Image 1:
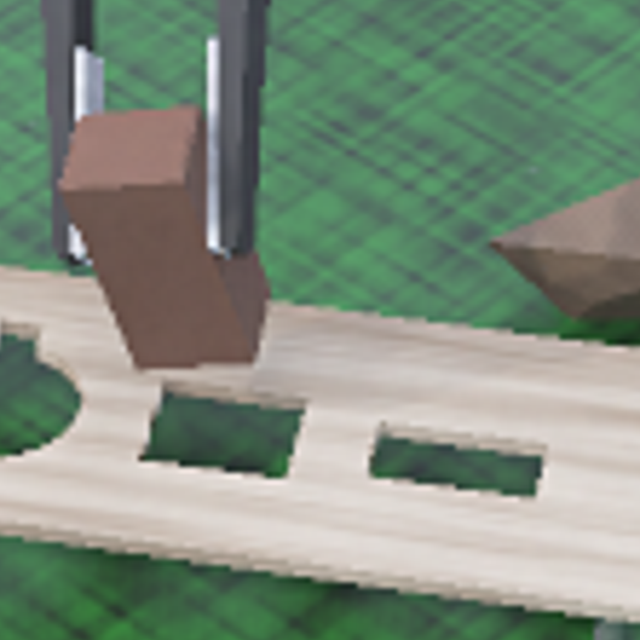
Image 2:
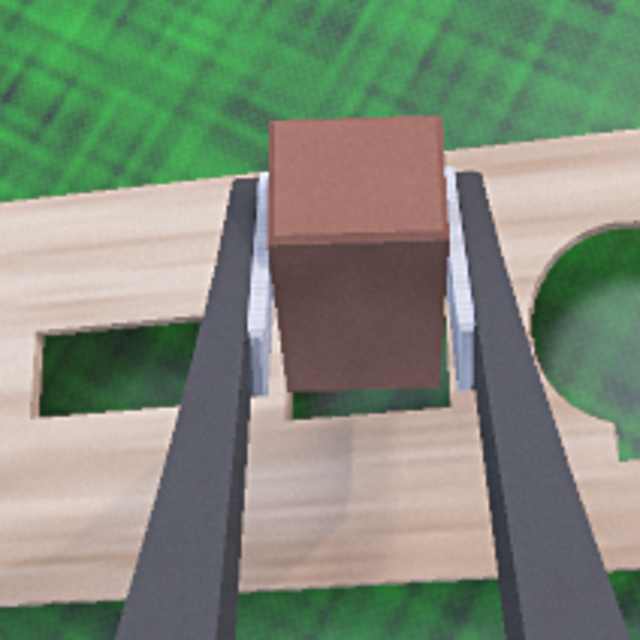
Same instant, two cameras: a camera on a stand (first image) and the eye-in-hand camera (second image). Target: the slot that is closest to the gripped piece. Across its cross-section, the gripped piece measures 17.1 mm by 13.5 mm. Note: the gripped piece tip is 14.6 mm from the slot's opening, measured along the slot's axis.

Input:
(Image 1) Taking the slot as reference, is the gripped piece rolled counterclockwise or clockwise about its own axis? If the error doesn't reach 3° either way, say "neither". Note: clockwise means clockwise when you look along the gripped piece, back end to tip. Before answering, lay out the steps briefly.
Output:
Across its tip, its midline runs from (151, 336) to (260, 330)
Matched to the slot, that would run from (151, 335) to (260, 331)
So it's rolled about 1° counterclockwise
Answer: neither

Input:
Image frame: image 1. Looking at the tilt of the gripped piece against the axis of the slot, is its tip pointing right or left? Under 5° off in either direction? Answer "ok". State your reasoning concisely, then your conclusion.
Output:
Tip at (205, 333)
30 mm back along its center line: (144, 183)
If it were straight, that would be at (203, 161)
The difference has a component of 59.3 px left
At about 7.58 px/mm, that's 59.3 / 7.58 = 7.8 mm
Its back end leans asin(7.8 / 30) = 15° that way, so its tip points right
Answer: right

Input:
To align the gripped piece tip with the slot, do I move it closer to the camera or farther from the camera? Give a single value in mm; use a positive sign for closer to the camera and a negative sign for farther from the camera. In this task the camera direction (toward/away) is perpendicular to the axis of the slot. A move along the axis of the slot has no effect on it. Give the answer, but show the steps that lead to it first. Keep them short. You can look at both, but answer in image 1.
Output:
Image 1: tip at (205, 333), slot at (224, 428)
Image 2: tip at (361, 335), slot at (365, 344)
Let g be the gap along the axis, d the offset away from image 1's camera, and s the offset to the right in image 1
s ≈ -2.4 mm
In image 1 it looks 13.0 mm out along the axis: 0.74 g + 0.67 d = 13.0
In image 2 it looks 1.0 mm out along the axis: 0.34 g - 0.81 d + 0.48 s = 1.0
Solving: g = 14.5 mm, d = 3.4 mm
Answer: 3.4

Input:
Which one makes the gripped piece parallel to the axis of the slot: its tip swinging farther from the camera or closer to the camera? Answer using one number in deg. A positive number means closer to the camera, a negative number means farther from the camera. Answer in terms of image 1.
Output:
6

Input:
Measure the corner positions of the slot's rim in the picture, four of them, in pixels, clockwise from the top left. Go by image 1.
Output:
(164, 378), (309, 398), (285, 480), (138, 460)

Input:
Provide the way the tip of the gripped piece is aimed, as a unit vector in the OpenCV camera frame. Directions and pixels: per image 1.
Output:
[0.26, 0.62, 0.74]

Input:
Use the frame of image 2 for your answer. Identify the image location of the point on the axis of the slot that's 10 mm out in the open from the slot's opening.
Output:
(344, 324)

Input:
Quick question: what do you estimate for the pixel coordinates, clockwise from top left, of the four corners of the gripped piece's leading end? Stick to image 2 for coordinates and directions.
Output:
(292, 288), (427, 284), (432, 383), (293, 388)

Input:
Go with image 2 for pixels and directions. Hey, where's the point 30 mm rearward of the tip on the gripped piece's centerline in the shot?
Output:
(357, 212)

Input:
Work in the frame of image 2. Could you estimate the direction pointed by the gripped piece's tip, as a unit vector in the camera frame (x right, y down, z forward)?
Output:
[0.02, 0.59, 0.81]

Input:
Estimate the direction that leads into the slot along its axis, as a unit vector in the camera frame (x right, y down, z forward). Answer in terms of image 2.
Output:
[0.25, 0.44, 0.86]

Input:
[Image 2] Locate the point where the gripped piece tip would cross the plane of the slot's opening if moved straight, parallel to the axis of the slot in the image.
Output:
(390, 364)

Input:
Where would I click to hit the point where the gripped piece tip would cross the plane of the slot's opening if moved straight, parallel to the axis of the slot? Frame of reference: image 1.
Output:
(206, 412)

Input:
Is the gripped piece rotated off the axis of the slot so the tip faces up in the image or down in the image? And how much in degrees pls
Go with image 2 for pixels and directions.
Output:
down, 9°

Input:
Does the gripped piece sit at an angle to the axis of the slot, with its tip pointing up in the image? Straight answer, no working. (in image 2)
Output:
no
